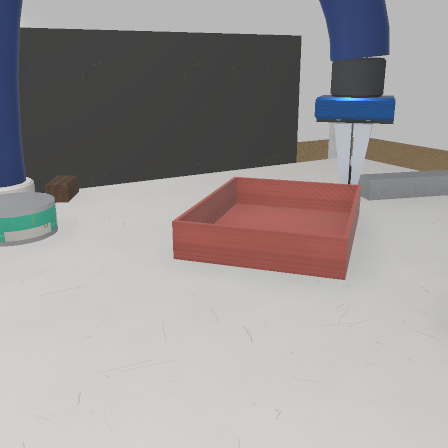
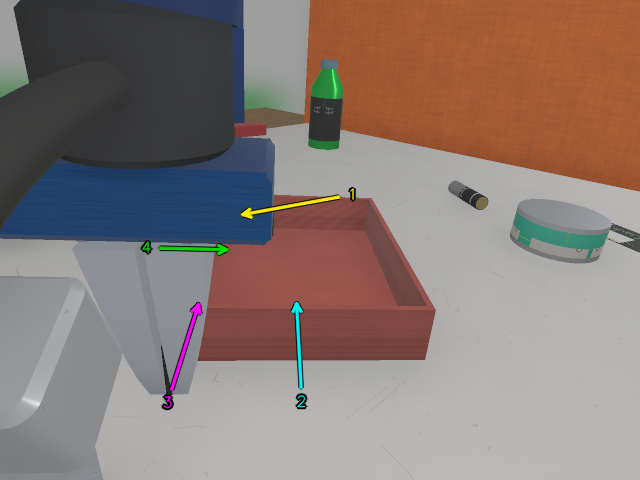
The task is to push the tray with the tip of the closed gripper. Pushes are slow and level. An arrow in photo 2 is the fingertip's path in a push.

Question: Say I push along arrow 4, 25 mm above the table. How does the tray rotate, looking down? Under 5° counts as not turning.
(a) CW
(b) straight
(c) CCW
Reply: b
